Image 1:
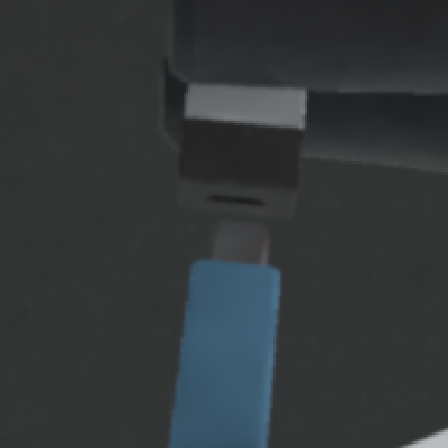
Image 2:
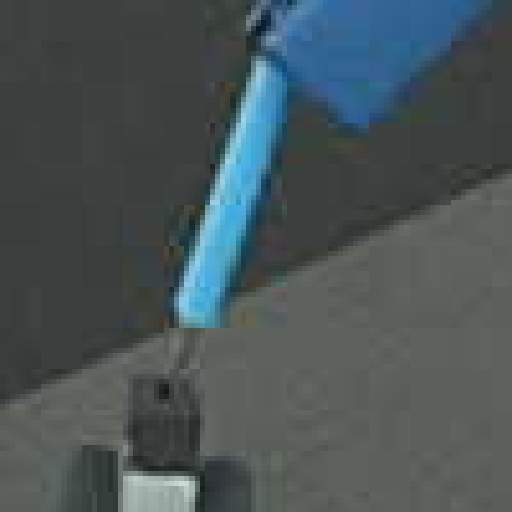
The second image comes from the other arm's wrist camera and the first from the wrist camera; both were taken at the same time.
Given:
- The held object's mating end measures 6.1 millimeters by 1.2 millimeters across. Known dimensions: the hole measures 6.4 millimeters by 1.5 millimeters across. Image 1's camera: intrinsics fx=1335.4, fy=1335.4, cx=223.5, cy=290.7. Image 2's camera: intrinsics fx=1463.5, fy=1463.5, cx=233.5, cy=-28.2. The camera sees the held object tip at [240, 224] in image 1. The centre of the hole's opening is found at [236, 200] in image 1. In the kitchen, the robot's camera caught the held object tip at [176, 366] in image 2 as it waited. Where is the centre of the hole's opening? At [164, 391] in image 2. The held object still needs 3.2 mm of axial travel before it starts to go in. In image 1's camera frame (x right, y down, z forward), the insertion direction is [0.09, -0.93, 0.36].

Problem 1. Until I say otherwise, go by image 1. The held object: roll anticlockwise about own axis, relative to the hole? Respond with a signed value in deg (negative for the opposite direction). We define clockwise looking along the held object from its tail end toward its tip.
0.0
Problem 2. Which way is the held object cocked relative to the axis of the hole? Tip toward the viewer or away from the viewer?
away
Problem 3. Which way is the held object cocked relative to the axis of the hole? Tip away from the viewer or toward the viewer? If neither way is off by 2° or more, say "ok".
away
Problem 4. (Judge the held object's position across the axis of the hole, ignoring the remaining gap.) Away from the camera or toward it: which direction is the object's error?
Toward the camera.
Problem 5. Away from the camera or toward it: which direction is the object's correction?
Away from the camera.
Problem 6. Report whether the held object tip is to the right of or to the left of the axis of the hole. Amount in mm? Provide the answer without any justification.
0.7 mm right
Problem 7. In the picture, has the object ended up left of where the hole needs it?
No
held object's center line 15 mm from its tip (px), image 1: [228, 344]
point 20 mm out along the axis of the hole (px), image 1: [218, 378]
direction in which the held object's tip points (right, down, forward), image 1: [0.09, -0.82, 0.56]
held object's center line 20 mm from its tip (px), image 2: [232, 200]
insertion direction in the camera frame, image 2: [-0.10, 0.99, 0.03]
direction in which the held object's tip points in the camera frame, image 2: [-0.32, 0.95, 0.01]
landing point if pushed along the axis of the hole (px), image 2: [173, 394]
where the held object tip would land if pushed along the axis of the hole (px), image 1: [243, 196]
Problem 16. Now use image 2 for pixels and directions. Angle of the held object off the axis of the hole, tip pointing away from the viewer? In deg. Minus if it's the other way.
-1.3
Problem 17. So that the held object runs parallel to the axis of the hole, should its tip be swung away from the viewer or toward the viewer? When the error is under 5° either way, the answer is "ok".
ok
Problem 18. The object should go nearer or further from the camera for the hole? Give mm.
Further, 0.6 mm.
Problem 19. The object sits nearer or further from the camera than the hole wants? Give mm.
Nearer, 0.6 mm.
